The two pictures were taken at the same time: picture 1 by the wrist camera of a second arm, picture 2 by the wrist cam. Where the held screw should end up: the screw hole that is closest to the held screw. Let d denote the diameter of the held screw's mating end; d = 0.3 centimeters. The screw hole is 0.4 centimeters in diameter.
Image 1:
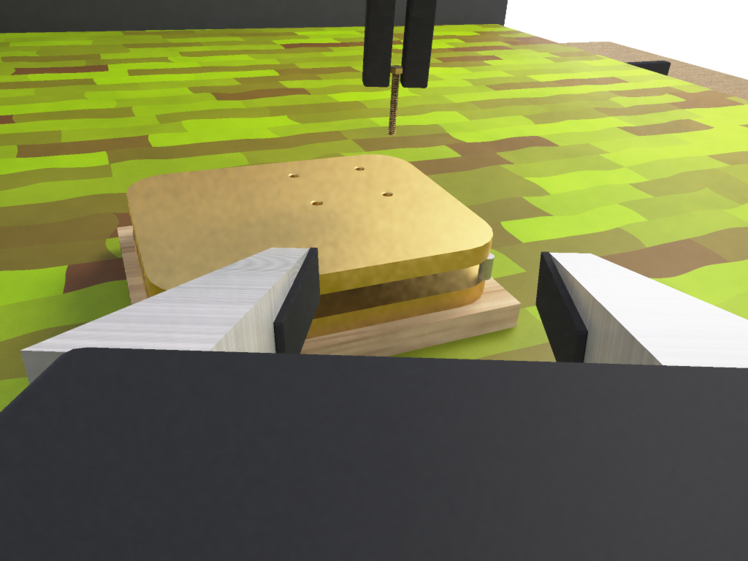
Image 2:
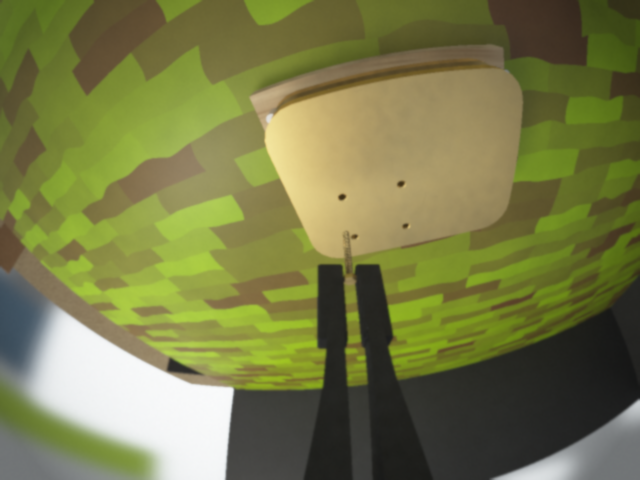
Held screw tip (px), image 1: [391, 134]
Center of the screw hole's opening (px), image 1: [387, 194]
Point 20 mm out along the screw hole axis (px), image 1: [390, 146]
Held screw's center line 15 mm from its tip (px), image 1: [394, 95]
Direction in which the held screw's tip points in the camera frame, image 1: [-0.06, 0.85, 0.52]
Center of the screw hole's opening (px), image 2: [342, 197]
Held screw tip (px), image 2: [345, 232]
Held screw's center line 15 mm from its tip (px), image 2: [348, 259]
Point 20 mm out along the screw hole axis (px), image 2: [345, 224]
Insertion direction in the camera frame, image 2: [0.00, -0.72, 0.69]
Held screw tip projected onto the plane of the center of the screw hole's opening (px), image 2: [342, 197]
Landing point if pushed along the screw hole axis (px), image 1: [387, 193]
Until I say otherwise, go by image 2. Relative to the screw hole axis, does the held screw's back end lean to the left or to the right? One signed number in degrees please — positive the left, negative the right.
0.1
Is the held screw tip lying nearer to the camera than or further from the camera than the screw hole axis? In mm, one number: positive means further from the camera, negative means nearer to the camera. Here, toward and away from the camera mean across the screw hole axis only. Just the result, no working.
0.3
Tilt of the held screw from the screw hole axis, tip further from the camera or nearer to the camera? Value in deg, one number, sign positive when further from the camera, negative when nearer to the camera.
0.3
